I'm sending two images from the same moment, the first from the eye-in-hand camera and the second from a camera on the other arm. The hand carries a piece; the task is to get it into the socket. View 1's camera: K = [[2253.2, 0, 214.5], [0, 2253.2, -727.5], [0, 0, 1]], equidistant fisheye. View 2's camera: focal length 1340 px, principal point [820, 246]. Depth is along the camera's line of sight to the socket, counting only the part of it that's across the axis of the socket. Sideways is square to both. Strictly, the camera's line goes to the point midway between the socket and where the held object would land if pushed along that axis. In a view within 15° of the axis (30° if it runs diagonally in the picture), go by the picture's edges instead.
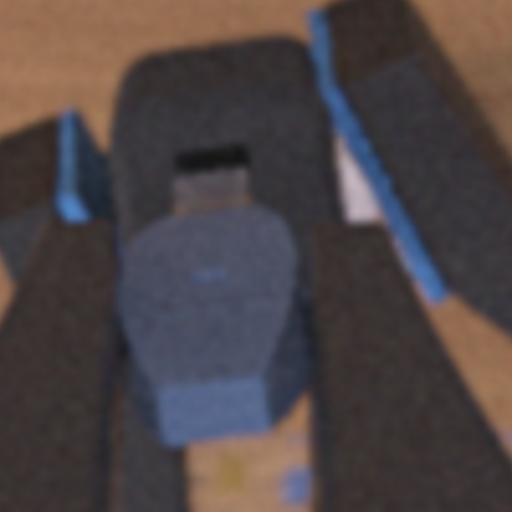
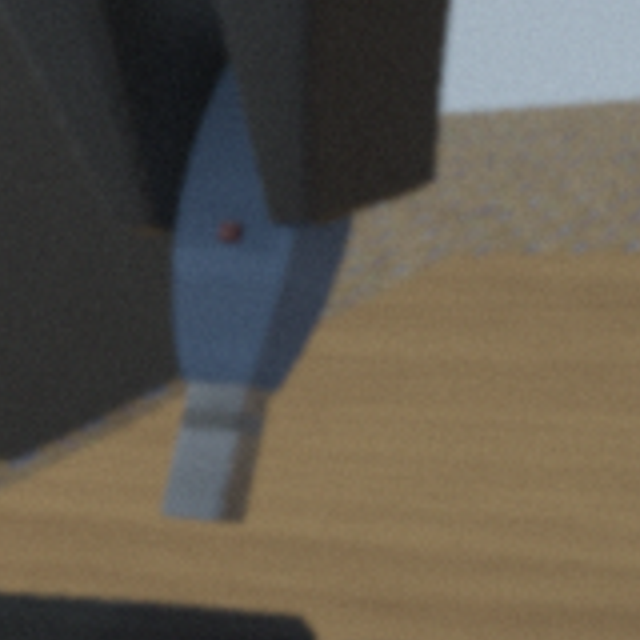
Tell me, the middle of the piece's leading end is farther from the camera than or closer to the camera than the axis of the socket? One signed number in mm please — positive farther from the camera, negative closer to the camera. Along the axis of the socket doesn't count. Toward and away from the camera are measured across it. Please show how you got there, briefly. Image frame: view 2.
View 2: leading end at [202, 520], socket at [184, 604]
View 1: leading end at [214, 193], socket at [214, 169]
Let g be the gap along the axis, d the offset away from view 2's camera, and s the offset to the right in view 2
s ≈ 0.0 mm
In view 2 it looks 5.8 mm out along the axis: 1.0 g + 0.02 d = 5.8
In view 1 it looks 0.0 mm across the axis (right is positive): -0.75 d + 0.66 s = 0.0
Solving: g = 5.8 mm, d = 0.0 mm
=> 0.0

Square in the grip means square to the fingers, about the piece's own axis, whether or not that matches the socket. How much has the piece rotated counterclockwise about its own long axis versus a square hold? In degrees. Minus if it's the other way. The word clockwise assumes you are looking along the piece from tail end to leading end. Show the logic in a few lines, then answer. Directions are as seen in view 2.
Across its leading end, its midline runs from [172, 517] to [232, 522]
Square in the fingers, that would run from [176, 518] to [229, 522]
So it's rolled about 8° counterclockwise
=> 8
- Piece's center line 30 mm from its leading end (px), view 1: [213, 347]
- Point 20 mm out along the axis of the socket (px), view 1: [212, 259]
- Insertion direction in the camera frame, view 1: [0.01, 0.11, 0.99]
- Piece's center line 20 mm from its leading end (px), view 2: [260, 249]
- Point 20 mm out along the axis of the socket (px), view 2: [243, 324]
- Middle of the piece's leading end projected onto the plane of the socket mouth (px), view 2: [184, 604]
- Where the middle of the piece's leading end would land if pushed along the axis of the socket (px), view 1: [214, 169]
